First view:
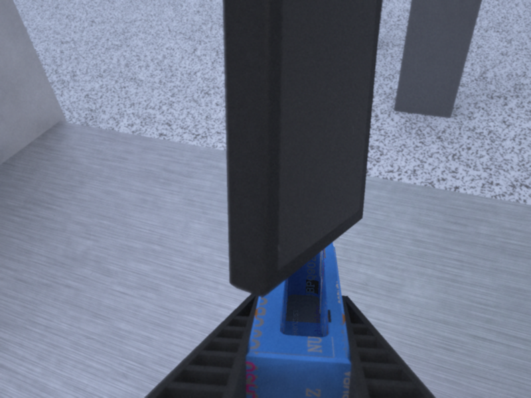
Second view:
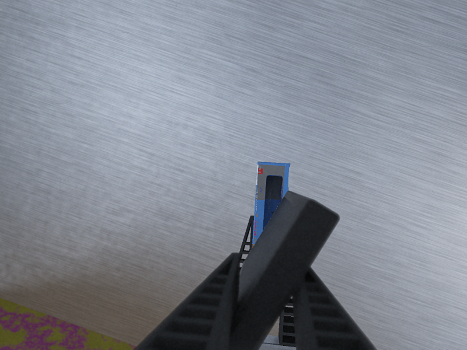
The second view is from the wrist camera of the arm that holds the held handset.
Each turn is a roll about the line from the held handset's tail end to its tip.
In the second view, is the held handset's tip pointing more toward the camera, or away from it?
Away
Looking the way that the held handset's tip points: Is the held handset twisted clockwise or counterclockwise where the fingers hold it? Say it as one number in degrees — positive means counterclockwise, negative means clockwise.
-28
